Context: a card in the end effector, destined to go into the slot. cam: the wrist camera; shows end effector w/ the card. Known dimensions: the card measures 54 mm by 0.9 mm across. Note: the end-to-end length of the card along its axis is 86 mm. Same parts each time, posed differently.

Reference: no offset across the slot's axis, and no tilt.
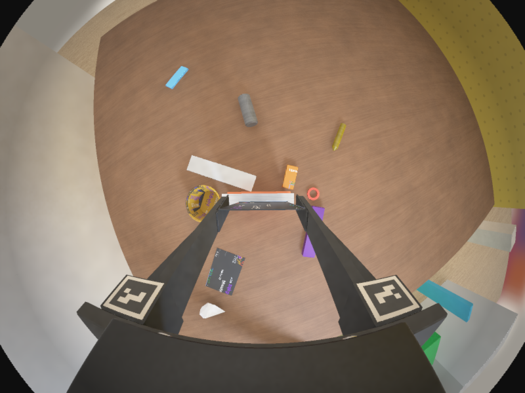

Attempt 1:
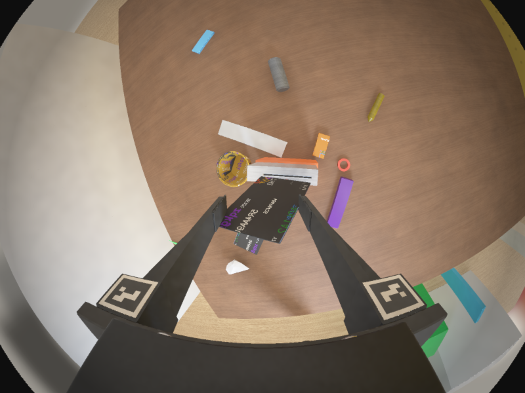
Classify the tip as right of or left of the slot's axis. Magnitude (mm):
0 mm
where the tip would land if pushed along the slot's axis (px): (287, 176)

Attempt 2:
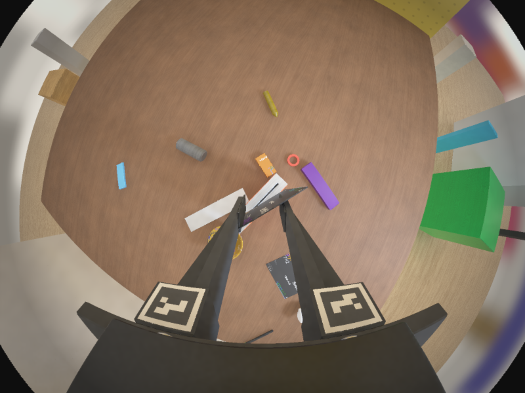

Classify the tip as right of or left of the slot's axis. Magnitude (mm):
right, 2 mm
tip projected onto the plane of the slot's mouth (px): (263, 202)

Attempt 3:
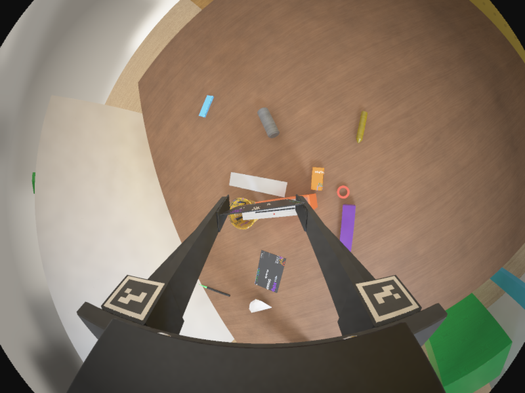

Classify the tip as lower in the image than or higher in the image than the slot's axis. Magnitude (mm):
higher, 12 mm
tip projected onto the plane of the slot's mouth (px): (275, 200)

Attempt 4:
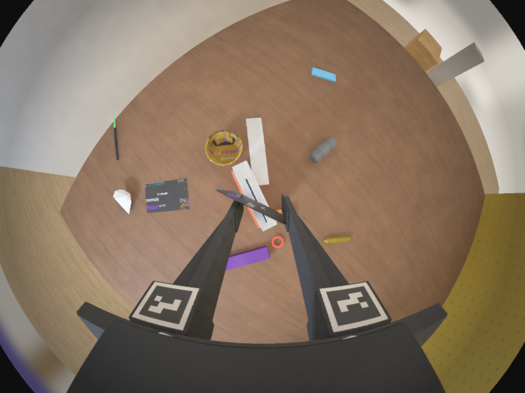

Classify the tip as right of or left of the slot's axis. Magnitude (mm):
right, 2 mm
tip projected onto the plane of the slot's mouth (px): (258, 202)

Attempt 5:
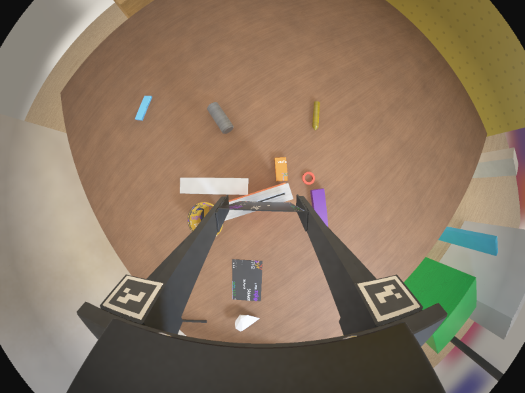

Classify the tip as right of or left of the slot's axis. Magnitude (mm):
right, 5 mm
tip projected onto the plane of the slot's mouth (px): (265, 201)

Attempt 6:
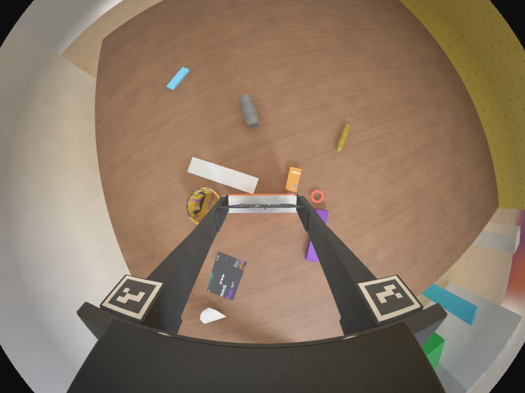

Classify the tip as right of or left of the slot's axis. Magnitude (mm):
0 mm
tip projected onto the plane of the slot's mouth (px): (265, 204)
